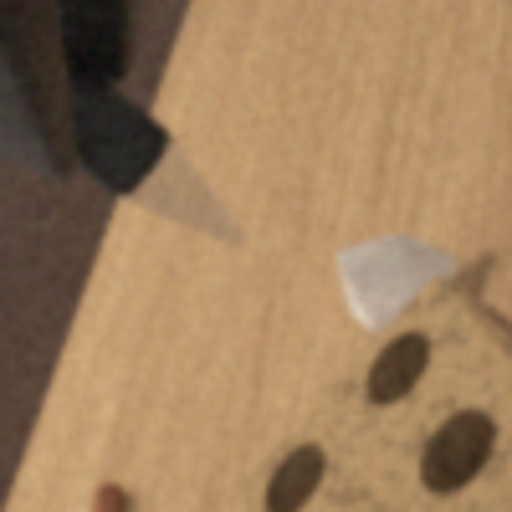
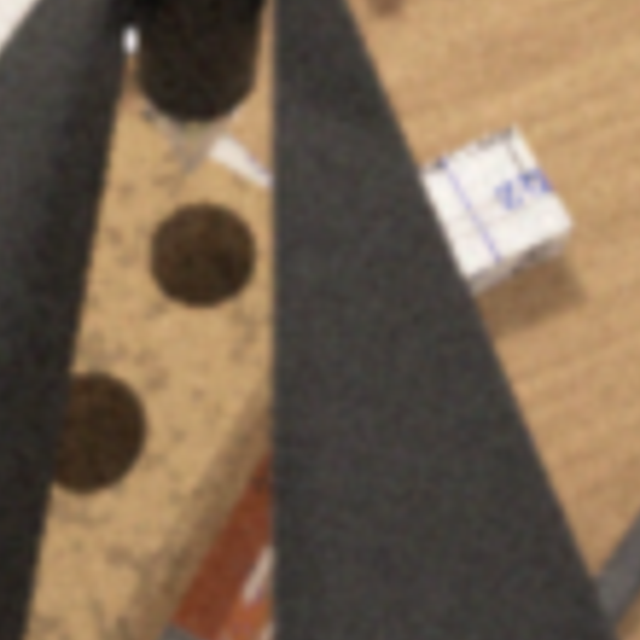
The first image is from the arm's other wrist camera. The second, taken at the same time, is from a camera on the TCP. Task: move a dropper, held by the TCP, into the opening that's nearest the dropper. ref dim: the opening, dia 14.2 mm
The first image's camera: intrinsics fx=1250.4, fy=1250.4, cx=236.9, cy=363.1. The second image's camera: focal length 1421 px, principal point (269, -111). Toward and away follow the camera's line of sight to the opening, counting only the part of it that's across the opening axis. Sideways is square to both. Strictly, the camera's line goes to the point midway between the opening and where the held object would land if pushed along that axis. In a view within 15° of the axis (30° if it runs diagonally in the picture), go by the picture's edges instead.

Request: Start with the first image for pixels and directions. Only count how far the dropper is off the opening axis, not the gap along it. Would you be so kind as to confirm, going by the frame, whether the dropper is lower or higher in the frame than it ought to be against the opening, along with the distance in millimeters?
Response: Higher, 1.3 mm
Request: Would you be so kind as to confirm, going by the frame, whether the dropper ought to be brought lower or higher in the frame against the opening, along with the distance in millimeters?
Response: Lower, 1.3 mm
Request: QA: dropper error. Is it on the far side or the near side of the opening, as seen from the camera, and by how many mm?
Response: Near side, 2.8 mm
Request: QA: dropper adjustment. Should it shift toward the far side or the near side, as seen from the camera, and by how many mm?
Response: Far side, 2.8 mm
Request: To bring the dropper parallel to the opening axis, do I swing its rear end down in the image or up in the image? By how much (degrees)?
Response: 2° down
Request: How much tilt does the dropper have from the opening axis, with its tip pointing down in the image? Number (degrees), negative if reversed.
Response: 2
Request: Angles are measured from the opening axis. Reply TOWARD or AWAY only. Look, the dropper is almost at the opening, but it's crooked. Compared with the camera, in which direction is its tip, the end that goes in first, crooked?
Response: TOWARD
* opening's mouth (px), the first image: (397, 367)
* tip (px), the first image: (241, 242)
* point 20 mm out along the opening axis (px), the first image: (309, 303)
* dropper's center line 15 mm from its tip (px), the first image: (162, 179)
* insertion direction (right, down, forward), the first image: [0.73, 0.50, 0.46]
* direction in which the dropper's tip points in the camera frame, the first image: [0.75, 0.56, 0.36]
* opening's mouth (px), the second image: (202, 254)
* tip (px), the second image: (189, 163)
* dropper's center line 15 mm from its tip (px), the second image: (194, 90)
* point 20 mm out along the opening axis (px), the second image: (196, 195)
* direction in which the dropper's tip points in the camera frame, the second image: [-0.07, 0.63, 0.77]
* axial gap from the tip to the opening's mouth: 3.67 cm
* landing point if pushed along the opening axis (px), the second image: (203, 277)
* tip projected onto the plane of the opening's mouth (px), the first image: (410, 367)
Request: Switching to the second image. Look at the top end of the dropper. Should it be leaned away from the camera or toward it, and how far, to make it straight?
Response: Toward the camera, 5 degrees
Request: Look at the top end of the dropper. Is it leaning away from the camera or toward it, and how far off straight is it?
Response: Away from the camera, 5 degrees
